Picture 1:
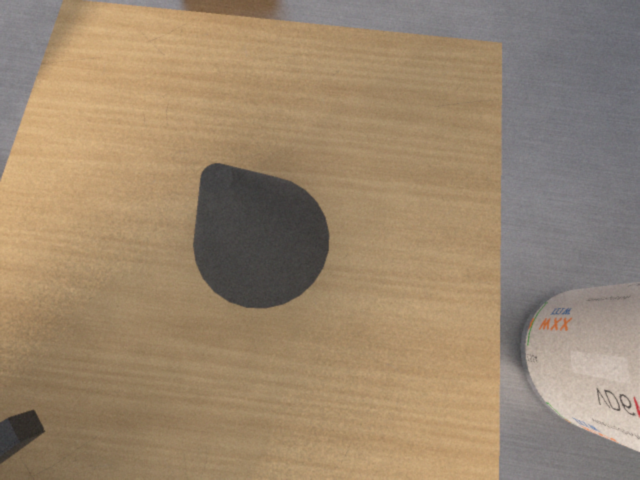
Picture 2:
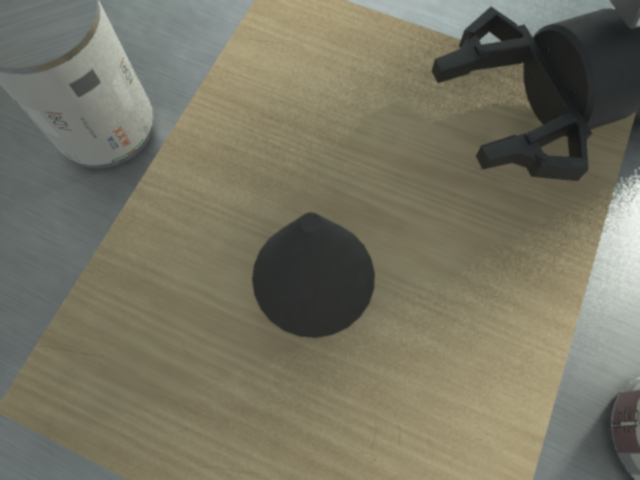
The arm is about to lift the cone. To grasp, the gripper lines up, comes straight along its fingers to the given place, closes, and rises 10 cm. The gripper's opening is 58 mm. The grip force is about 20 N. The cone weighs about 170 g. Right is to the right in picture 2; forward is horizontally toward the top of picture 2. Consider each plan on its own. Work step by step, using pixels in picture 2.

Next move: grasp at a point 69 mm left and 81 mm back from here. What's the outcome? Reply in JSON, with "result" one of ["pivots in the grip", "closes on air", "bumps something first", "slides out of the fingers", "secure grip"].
Open fingertips: [335, 189] and [370, 276]
Their height above the table: 52 mm
Way in: clear.
Between the pads: nothing. They close 2 mm short of it.
Answer: {"result": "closes on air"}

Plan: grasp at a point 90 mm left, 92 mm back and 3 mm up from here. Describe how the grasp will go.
Open fingertips: [299, 204] and [333, 294]
Their height above the table: 55 mm
Way in: clear.
The fingers overlap it by 20 mm from their tips.
Width at the pads: 43 mm
Once gripped, the pads press on it about 20° from head-on.
Weight: about 170 g
Center of mass: [312, 263]
The pads can hold that.
Answer: It's held firmly, and lifts cleanly.
